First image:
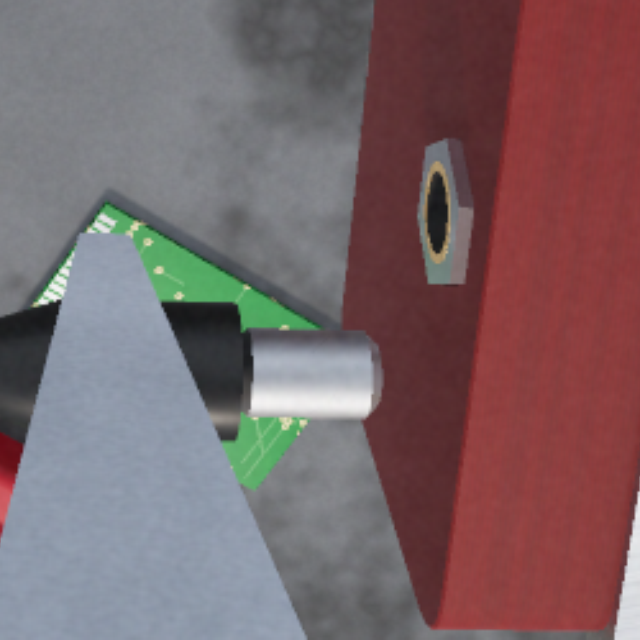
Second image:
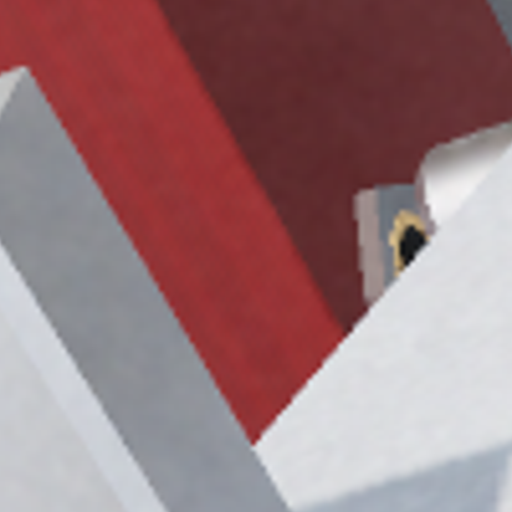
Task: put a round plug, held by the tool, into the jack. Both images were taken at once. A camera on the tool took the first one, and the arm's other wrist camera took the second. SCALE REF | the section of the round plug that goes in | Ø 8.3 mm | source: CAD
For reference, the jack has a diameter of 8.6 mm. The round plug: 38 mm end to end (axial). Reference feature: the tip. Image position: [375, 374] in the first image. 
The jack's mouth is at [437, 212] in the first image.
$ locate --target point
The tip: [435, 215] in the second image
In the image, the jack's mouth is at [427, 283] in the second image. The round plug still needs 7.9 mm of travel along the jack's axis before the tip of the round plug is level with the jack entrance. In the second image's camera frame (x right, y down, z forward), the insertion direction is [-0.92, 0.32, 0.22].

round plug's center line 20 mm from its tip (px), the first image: [173, 370]
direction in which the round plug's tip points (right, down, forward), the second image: [-0.92, 0.32, 0.22]
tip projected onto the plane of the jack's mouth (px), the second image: [325, 253]
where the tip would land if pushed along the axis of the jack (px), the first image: [455, 376]

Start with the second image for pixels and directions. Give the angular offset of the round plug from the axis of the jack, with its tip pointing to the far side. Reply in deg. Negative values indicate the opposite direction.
0

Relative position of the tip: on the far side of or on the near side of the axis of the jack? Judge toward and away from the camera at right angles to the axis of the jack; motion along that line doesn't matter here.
near side

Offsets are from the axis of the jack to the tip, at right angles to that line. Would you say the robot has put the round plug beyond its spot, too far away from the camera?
No

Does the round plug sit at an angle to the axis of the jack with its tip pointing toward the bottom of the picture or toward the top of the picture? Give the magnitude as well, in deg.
0 deg

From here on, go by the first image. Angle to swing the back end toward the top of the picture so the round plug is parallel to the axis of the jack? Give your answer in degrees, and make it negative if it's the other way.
0

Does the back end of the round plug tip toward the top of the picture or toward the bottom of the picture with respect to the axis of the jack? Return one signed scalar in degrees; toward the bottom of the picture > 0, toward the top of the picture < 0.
0
